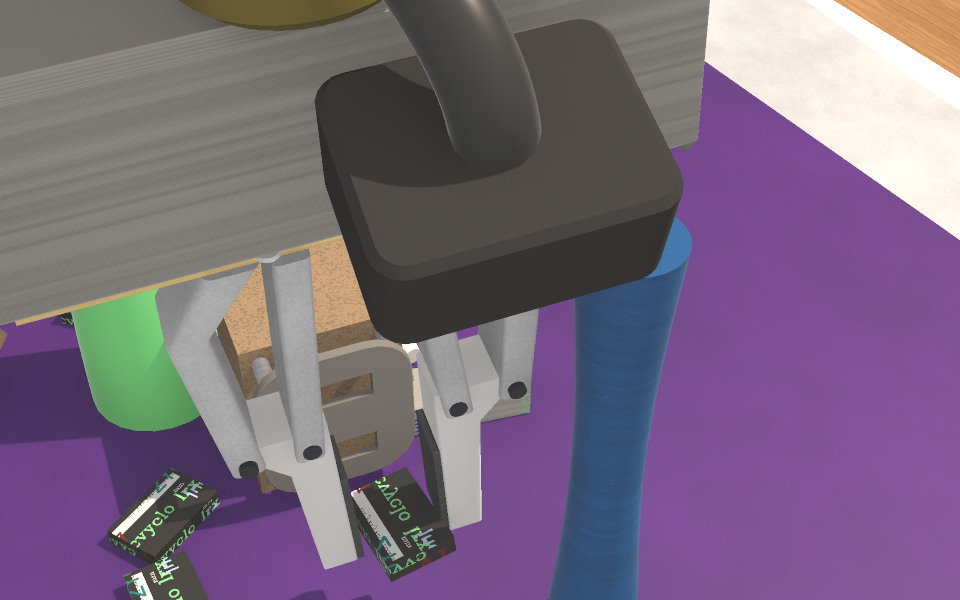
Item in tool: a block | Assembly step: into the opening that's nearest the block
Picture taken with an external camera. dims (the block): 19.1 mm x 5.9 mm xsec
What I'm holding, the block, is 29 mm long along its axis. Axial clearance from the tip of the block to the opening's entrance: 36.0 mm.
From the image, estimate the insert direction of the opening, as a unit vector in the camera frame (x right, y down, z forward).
[-0.38, -0.62, 0.69]
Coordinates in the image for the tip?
(376, 488)
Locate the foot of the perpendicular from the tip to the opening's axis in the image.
(376, 481)
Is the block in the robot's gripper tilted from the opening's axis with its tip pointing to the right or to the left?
Left
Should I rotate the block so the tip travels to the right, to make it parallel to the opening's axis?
Yes
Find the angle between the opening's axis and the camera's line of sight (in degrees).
47
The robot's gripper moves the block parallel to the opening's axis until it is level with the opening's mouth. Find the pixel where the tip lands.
(337, 400)
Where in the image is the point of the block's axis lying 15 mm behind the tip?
(399, 523)
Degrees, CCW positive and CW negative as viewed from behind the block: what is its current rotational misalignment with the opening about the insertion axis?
4°
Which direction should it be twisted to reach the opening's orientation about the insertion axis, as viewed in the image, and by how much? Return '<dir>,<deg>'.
clockwise,4
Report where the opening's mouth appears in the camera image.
(337, 393)
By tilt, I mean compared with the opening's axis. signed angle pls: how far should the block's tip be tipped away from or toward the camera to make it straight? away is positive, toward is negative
-3°
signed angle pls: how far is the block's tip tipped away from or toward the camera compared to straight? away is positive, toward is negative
+3°
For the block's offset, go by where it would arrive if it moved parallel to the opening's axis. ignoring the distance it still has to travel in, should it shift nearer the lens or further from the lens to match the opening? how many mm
nearer the lens, 2.7 mm
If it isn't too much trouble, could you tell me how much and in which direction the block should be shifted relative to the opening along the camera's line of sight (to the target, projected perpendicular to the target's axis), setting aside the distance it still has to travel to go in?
2.7 mm toward the camera
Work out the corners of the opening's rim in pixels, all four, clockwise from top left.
(299, 393), (372, 372), (373, 393), (302, 414)
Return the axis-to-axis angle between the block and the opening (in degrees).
8
